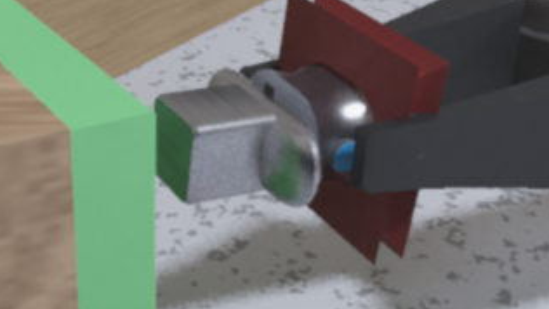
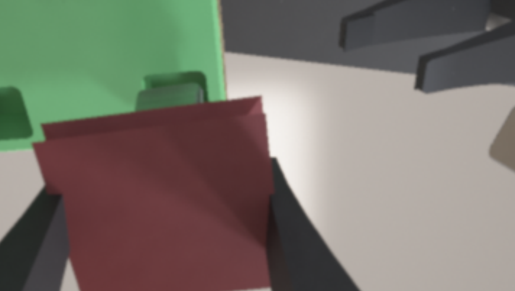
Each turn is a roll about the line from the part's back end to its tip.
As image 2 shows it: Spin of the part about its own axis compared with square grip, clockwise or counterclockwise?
Counterclockwise
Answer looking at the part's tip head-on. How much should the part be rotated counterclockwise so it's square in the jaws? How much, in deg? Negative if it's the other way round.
8
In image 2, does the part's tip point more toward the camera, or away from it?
Away
